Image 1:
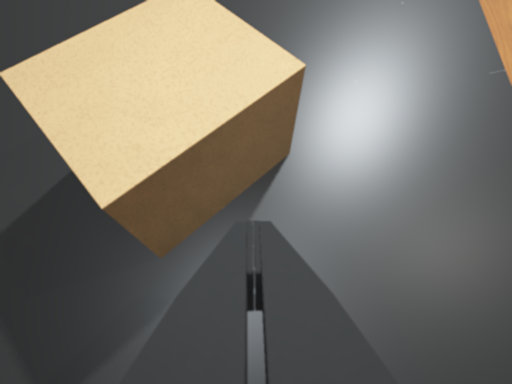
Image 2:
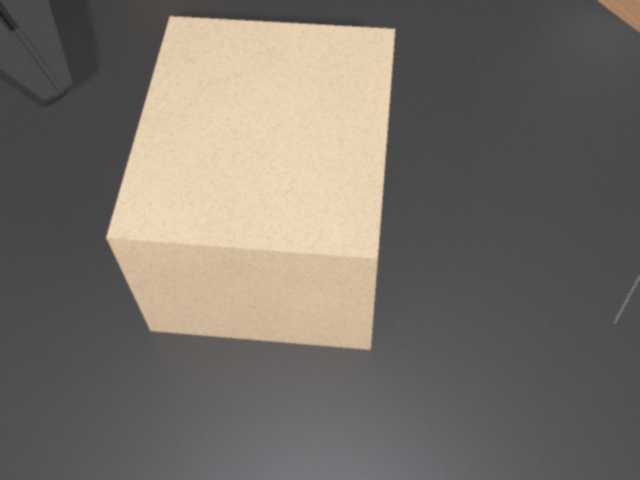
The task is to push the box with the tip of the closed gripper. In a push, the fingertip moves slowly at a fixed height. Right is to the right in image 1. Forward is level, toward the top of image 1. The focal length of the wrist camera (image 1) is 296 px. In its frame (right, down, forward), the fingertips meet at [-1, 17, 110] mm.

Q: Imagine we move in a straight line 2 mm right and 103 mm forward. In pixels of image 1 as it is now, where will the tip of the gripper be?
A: [258, 49]

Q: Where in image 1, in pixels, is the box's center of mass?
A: [173, 121]

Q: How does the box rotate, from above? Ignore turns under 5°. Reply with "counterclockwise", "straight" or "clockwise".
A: counterclockwise

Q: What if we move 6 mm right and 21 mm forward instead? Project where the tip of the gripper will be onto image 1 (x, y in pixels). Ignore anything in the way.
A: [267, 186]

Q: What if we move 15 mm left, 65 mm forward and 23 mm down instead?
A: [227, 134]
